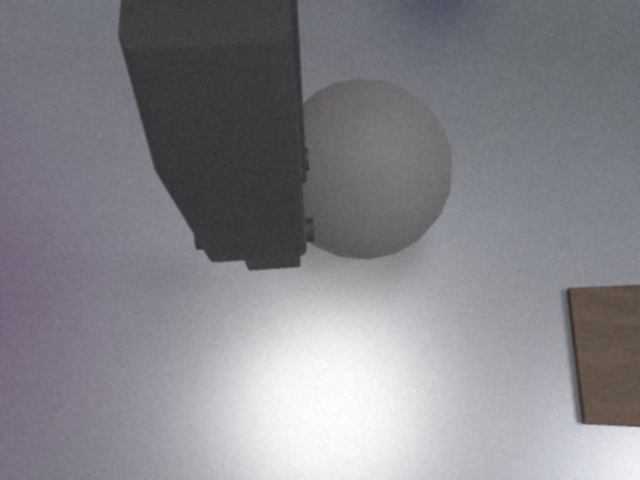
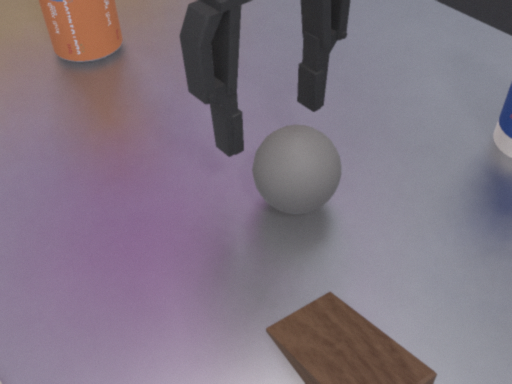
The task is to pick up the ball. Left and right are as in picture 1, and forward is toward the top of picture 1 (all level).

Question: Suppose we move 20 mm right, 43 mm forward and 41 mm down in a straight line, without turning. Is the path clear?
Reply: No
